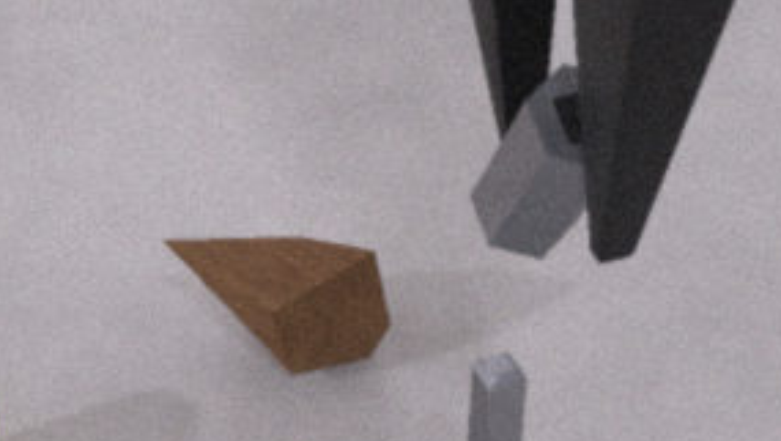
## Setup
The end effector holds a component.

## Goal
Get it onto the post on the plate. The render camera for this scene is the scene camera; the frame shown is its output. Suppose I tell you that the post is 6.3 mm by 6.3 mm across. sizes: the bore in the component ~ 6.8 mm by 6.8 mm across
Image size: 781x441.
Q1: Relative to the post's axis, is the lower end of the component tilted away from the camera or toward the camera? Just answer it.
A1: Away

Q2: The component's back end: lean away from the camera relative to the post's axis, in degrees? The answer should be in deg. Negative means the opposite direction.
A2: -26

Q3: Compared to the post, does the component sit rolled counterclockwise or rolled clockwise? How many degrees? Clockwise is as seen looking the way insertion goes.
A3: Clockwise, 1°

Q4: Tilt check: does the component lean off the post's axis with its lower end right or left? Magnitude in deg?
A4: Left, 13°

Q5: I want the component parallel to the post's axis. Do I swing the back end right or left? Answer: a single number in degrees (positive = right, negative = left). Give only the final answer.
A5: -13

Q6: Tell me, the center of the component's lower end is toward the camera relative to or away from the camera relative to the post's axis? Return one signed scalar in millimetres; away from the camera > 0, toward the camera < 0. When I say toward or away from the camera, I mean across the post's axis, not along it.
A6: -2

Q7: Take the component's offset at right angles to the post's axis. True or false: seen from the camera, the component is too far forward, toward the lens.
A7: True
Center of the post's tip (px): [500, 364]
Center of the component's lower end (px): [522, 210]
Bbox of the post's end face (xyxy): [477, 349, 523, 380]
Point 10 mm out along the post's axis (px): [504, 314]
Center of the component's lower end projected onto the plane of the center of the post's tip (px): [508, 377]
